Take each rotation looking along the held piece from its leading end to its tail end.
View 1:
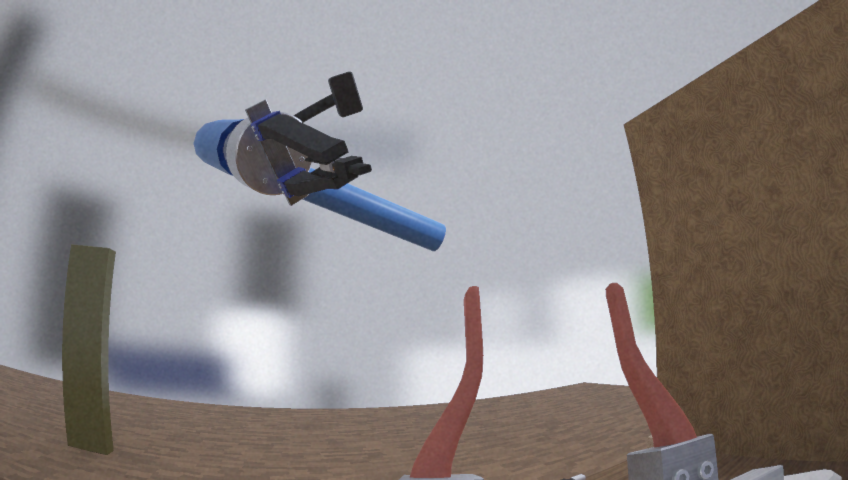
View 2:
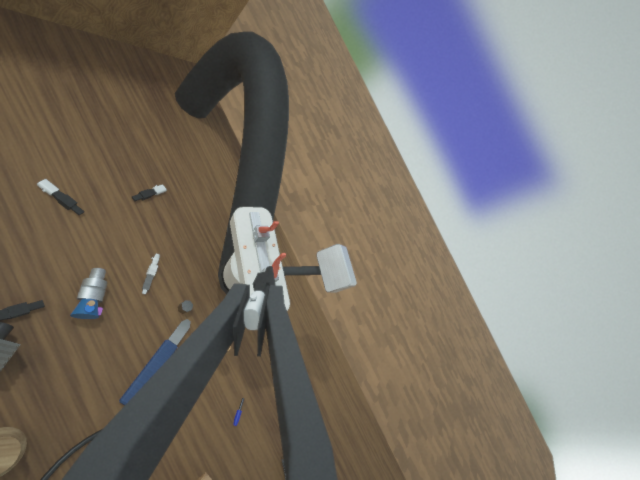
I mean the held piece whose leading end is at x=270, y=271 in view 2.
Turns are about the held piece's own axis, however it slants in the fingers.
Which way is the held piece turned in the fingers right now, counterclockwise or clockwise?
clockwise
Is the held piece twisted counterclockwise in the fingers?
no
